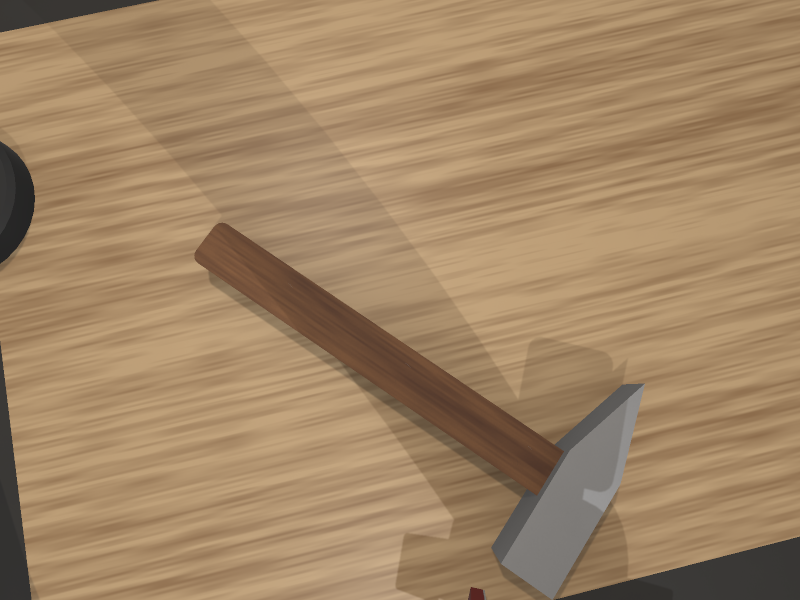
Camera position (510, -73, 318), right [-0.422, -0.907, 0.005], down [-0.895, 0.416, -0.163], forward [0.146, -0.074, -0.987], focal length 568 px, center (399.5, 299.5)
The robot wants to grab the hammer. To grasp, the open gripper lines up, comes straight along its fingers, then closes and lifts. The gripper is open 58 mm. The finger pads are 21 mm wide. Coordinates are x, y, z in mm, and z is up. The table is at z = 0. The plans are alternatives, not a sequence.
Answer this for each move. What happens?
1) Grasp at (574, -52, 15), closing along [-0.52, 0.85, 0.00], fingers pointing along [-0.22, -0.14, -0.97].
It swings in the fingers, since they grip too far from its center of mass.
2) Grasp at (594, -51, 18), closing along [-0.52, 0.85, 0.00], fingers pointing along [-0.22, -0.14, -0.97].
It swings in the fingers, since they grip too far from its center of mass.
